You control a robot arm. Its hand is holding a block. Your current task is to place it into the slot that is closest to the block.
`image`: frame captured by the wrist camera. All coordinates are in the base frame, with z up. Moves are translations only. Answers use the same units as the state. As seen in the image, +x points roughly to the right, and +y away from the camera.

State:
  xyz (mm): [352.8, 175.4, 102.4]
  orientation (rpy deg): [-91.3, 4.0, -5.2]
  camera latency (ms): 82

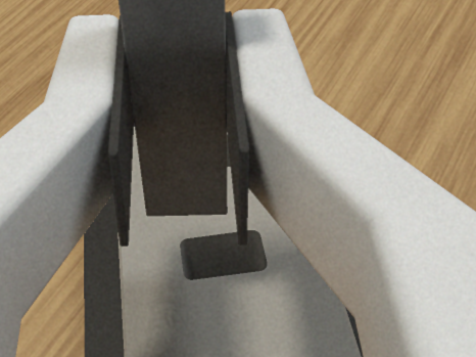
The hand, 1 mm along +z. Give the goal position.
[352.8, 175.4, 103.4]
